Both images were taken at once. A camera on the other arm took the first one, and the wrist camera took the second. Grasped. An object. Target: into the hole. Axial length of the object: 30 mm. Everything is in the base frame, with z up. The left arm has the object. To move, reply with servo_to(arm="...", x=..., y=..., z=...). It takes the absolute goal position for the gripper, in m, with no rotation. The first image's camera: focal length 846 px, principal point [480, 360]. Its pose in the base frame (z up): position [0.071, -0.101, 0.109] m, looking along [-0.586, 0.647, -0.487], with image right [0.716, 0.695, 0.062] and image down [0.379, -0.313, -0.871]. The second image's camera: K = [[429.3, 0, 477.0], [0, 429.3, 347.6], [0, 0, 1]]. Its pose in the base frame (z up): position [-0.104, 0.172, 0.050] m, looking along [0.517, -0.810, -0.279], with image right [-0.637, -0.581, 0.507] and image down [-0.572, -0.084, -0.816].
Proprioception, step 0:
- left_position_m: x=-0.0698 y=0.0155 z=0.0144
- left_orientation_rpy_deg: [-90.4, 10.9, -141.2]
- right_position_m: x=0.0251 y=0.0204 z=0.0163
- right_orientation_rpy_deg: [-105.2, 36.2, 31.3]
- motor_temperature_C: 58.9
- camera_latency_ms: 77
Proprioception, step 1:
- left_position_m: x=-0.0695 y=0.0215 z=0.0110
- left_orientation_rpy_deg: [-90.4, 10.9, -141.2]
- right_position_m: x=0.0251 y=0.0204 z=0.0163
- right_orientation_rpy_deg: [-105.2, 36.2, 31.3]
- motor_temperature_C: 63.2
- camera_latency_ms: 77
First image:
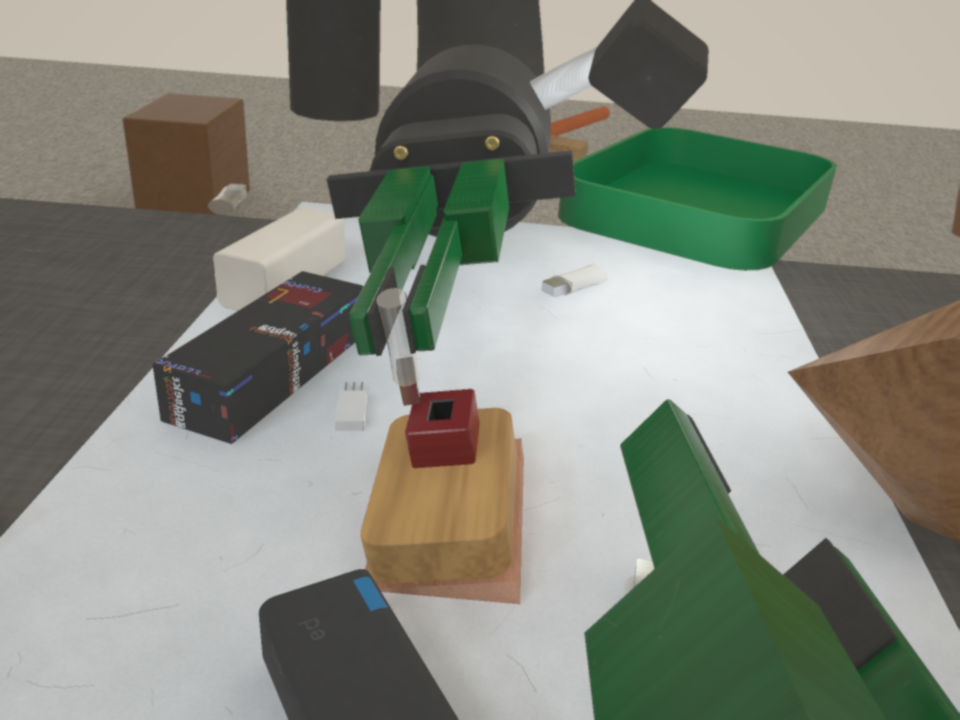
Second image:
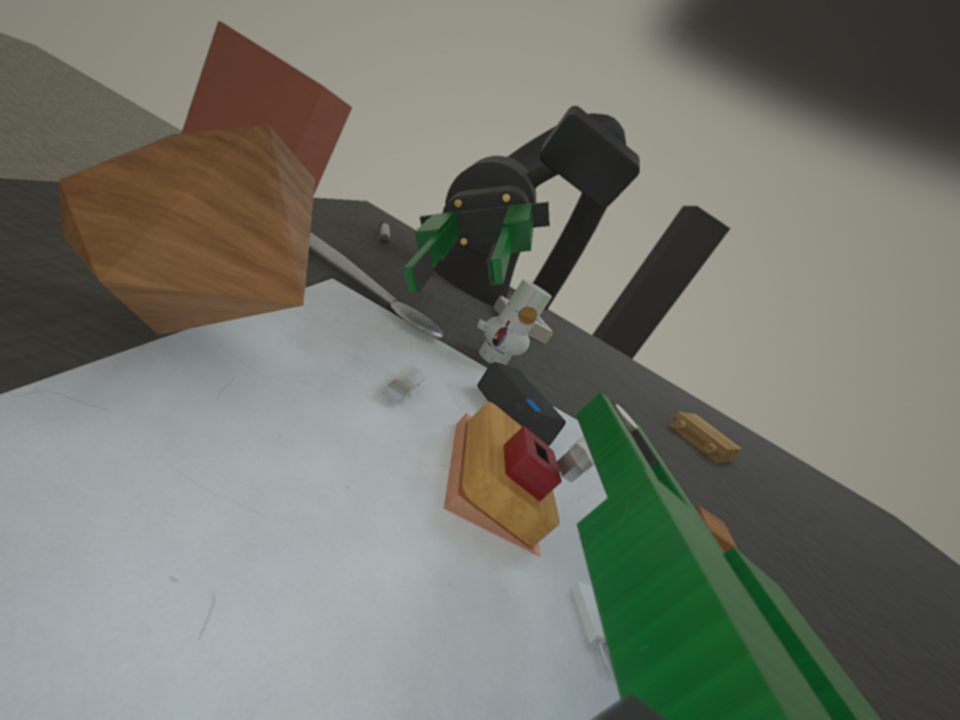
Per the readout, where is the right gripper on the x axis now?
0.0251
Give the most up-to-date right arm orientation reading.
[-105.2, 36.2, 31.3]
